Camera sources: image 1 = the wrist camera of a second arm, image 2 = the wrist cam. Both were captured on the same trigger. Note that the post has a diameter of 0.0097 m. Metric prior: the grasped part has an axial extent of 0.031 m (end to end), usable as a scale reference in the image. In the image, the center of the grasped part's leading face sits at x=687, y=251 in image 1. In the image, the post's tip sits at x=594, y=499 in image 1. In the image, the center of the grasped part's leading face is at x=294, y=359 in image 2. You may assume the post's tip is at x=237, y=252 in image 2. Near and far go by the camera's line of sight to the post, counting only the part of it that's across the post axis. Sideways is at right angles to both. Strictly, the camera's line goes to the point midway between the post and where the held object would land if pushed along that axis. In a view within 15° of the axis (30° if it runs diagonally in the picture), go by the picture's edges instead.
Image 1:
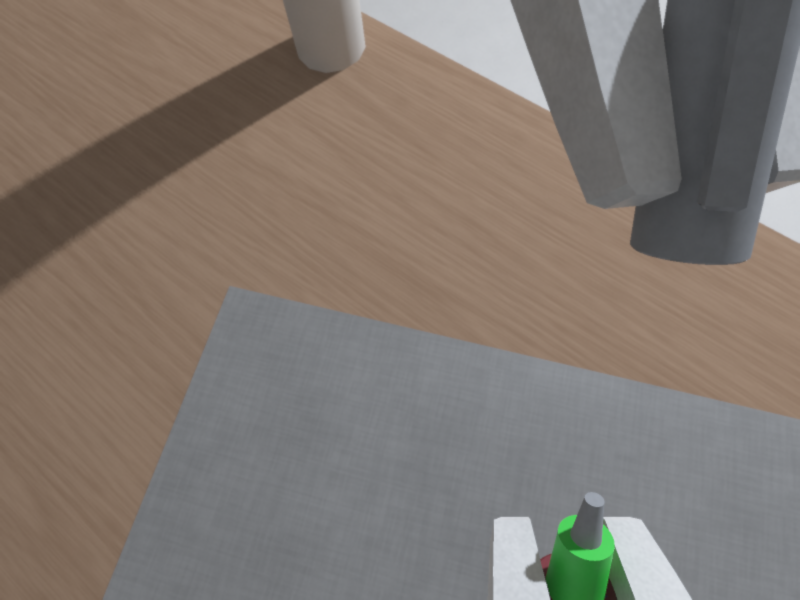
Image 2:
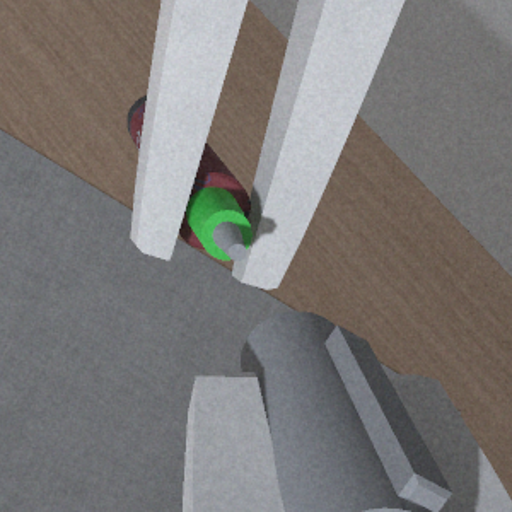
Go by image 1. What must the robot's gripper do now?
Tilt the grasped part's back end 3 deg right and 7 deg toward the camera, pivoting on its leading end. Move the grasped part 0.0037 m left. Then guide it straight on.
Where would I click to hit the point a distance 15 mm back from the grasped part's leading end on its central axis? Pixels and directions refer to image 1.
x=713, y=115
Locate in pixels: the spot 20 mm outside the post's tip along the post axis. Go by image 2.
x=269, y=303
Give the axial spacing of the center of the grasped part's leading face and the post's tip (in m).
0.0417 m
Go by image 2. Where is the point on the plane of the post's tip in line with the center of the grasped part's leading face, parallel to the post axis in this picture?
x=220, y=237
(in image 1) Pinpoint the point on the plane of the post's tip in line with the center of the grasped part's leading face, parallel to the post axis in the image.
x=620, y=507
